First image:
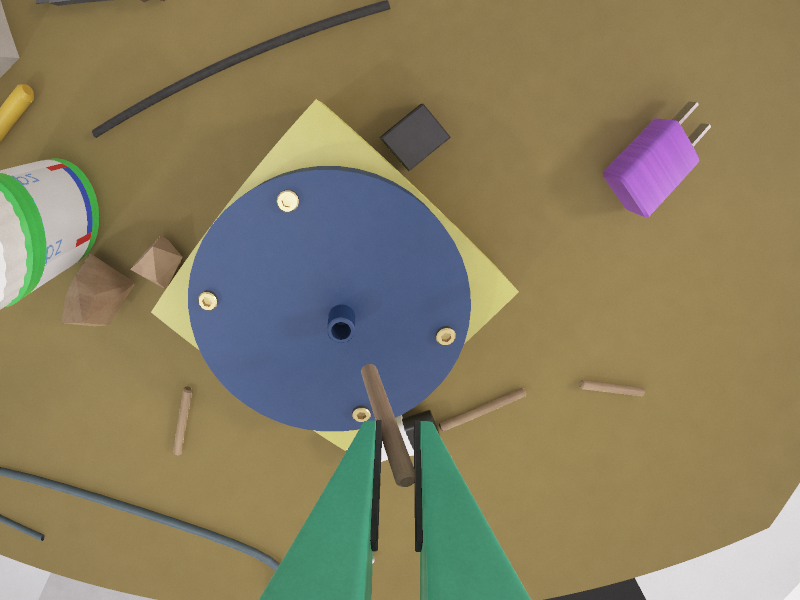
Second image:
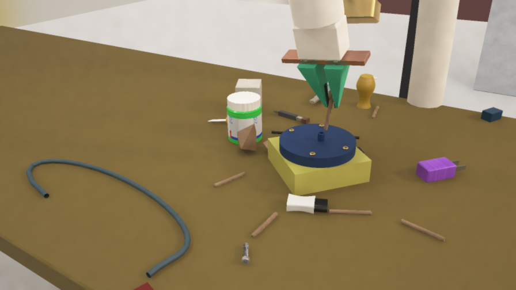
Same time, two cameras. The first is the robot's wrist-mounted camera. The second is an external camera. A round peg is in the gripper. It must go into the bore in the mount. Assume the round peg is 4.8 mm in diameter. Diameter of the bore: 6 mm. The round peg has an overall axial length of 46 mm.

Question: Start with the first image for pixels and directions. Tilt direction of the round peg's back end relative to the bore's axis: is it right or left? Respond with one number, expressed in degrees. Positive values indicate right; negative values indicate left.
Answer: 8.1
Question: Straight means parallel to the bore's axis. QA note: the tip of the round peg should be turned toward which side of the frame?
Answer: Right
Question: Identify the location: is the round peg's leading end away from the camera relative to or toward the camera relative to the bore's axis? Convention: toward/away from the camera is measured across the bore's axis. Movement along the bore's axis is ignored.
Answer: Away
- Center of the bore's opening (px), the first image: (340, 331)
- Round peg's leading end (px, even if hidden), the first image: (368, 369)
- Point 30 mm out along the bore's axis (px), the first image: (338, 385)
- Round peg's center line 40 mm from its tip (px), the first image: (400, 462)
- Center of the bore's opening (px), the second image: (321, 132)
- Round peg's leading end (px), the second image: (325, 129)
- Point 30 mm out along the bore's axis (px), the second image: (322, 110)
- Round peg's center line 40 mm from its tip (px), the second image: (331, 99)
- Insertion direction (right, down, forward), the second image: [0.02, 0.89, 0.46]
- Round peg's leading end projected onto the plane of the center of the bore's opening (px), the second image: (324, 136)
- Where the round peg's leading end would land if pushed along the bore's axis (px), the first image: (367, 353)
